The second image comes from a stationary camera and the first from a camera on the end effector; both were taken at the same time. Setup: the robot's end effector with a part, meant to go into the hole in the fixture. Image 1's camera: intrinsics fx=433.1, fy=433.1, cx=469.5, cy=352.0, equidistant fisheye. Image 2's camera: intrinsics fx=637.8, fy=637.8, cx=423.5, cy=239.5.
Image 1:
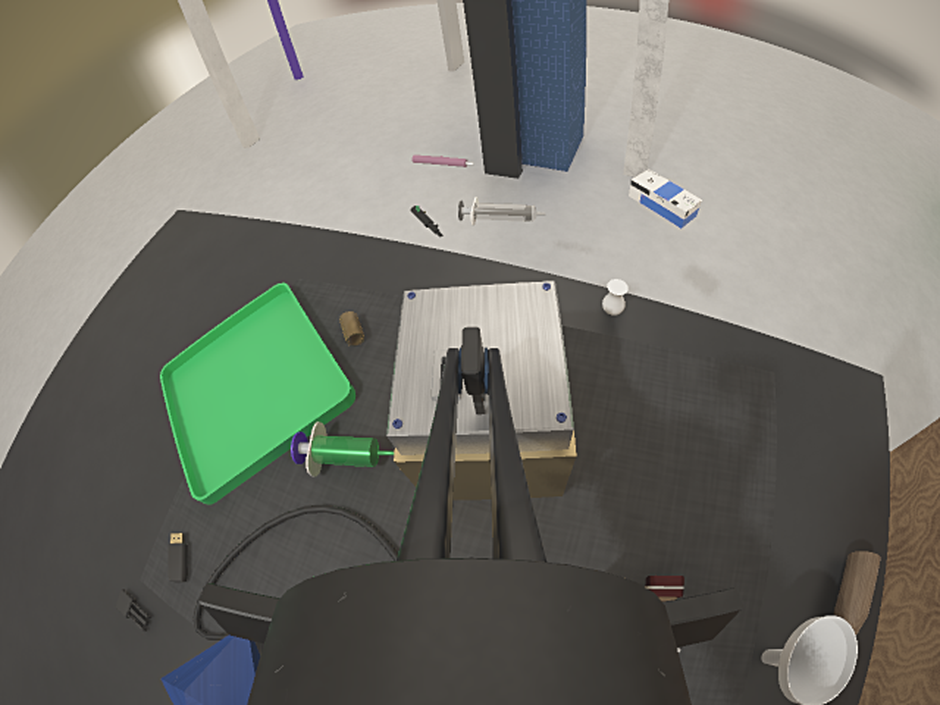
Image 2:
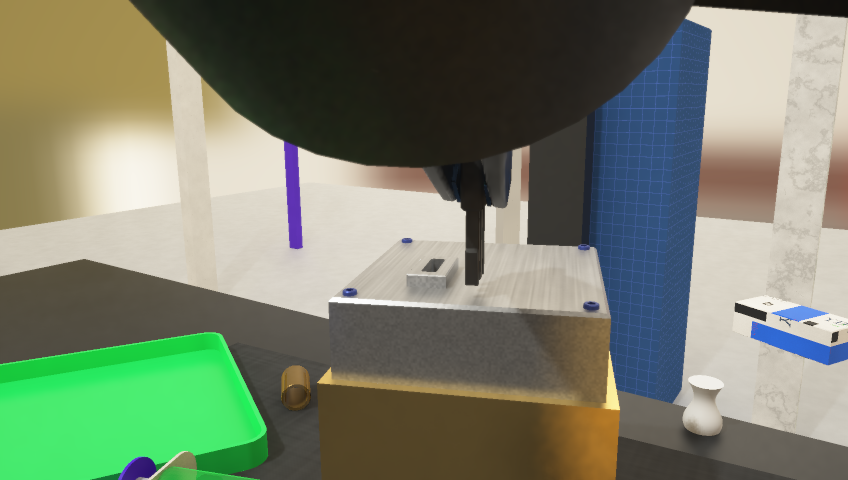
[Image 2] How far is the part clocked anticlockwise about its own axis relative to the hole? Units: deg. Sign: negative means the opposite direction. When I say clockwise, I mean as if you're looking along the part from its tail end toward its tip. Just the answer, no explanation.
0
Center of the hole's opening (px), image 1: (446, 372)
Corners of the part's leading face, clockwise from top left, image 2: (471, 272), (484, 273), (478, 285), (464, 285)
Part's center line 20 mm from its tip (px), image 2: (475, 219)
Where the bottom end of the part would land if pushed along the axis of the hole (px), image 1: (480, 399)
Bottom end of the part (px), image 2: (474, 278)
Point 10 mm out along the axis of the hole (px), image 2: (433, 237)

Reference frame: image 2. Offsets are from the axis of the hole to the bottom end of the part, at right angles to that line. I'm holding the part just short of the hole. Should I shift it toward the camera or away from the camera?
I should shift it away from the camera.

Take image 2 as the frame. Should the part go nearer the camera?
No
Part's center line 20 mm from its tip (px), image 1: (476, 378)
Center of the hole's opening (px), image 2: (433, 265)
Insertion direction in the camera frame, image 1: [0.11, 0.54, 0.83]
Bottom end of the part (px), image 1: (480, 399)

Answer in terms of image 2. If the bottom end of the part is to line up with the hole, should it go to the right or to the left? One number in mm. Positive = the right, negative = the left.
-14.1
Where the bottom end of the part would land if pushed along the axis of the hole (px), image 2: (474, 279)

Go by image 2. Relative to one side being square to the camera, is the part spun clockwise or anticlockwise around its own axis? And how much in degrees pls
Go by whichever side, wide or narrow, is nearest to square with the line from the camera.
8° clockwise
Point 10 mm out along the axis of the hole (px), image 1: (442, 361)

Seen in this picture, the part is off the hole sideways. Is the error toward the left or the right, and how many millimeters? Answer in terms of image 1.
Toward the right, 12.5 mm
